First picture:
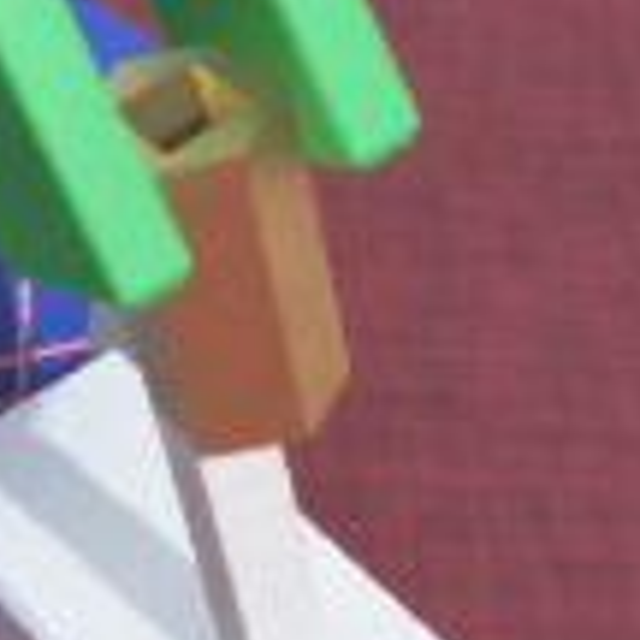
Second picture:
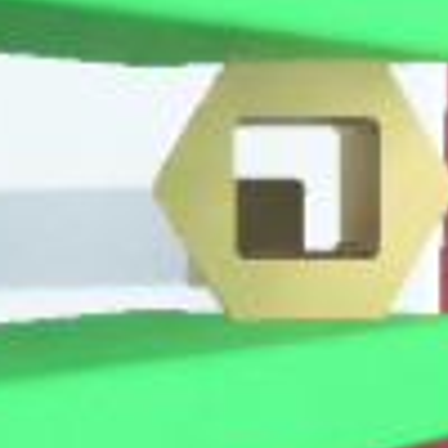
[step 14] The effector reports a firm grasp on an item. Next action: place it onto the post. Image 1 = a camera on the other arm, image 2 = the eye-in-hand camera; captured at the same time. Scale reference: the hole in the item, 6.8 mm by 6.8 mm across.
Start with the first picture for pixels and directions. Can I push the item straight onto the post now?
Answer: No. Swing the item's rear end 3° away from the camera, pivoting on its leading end. Shift the item 3.0 mm left. Then slide it straight on.
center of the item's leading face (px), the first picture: (250, 392)
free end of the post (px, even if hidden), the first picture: (209, 404)
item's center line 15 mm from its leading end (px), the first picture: (210, 233)
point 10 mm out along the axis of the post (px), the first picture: (179, 296)
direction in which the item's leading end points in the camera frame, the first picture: [0.29, 0.70, 0.65]
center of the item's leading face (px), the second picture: (277, 188)
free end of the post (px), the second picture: (246, 233)
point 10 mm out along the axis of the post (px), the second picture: (246, 233)
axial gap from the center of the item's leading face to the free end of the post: 0.4 mm
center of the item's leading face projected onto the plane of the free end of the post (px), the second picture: (277, 188)
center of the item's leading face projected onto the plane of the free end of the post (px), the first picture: (252, 397)
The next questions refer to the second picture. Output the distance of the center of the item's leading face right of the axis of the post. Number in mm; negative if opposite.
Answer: 1.7
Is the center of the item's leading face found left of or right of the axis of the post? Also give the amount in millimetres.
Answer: 1.7 mm right
